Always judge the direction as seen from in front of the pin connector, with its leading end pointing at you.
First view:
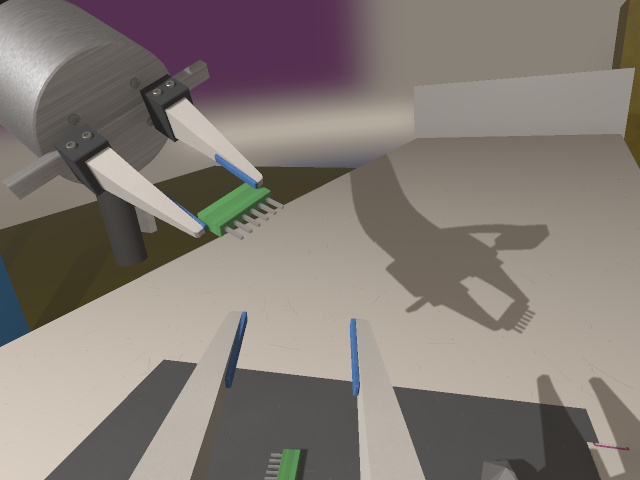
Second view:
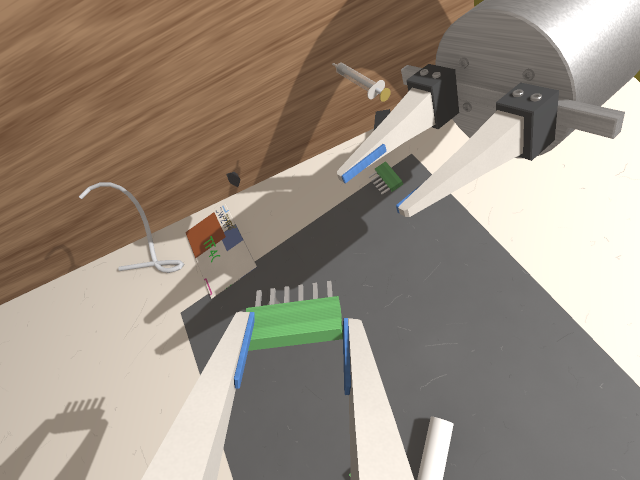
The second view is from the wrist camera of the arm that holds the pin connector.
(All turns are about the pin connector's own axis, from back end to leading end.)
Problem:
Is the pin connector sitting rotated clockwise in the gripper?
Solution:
Yes
